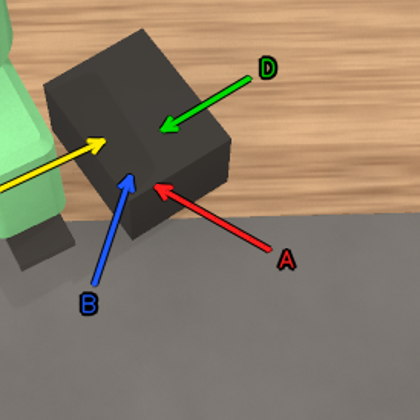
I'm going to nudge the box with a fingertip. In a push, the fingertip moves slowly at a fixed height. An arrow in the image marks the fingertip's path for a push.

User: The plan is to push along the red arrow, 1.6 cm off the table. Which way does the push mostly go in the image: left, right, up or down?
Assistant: left

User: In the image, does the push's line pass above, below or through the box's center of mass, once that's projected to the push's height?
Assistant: Below it

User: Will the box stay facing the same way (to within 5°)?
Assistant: No
